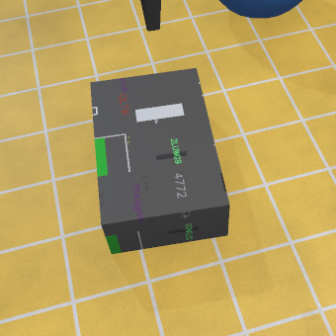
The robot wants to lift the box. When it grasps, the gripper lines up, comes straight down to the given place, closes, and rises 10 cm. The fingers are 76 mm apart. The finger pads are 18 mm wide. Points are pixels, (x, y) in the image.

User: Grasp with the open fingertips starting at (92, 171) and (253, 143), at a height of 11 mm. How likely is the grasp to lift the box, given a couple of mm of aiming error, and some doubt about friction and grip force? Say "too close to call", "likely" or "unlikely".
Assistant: likely
